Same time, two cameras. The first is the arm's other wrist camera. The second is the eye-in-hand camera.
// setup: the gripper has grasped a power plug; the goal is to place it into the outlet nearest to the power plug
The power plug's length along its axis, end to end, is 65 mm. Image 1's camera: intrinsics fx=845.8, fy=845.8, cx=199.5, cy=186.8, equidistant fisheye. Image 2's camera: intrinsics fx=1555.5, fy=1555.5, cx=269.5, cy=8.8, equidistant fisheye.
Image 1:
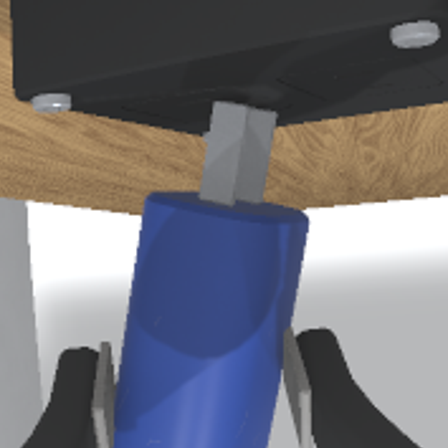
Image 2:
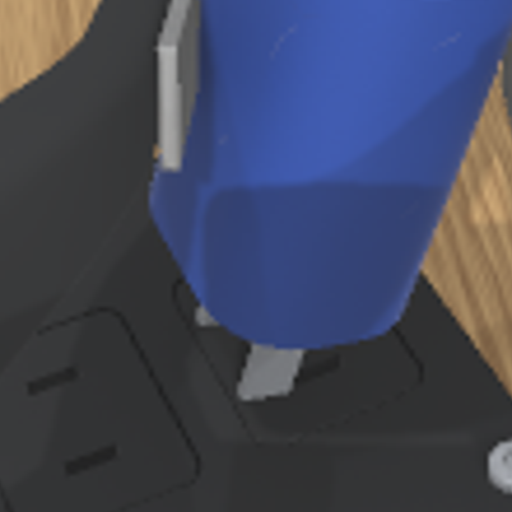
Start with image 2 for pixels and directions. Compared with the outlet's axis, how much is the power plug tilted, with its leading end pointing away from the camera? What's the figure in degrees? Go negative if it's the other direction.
-9

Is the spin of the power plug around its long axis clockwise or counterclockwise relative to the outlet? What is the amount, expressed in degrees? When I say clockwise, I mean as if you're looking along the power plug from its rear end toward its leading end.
clockwise, 2°

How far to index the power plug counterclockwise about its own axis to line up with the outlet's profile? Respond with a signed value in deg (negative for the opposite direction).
2

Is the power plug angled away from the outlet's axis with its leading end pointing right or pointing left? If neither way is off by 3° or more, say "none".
left

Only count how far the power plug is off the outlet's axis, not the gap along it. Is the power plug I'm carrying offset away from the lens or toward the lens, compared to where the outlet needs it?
It's offset toward the lens.

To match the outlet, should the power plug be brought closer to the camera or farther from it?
Farther

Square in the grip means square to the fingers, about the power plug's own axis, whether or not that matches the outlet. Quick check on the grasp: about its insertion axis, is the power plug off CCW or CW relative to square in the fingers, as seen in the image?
CCW

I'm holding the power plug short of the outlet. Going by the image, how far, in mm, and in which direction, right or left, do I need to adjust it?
7 mm, right

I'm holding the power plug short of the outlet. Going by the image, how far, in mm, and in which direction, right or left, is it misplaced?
7 mm, left
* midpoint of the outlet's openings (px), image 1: [210, 106]
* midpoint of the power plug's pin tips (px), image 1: [247, 106]
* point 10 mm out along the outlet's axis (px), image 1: [214, 160]
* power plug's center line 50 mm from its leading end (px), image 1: [202, 374]
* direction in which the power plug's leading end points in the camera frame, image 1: [0.16, -0.98, -0.08]
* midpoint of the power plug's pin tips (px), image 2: [241, 356]
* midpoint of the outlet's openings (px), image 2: [295, 332]
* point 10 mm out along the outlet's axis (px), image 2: [294, 282]
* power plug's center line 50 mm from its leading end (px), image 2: [347, 21]
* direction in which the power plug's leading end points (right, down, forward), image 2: [-0.23, 0.82, 0.53]
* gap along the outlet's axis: 1 mm
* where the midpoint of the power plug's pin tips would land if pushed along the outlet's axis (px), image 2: [241, 362]
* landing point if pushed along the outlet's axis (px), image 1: [246, 99]
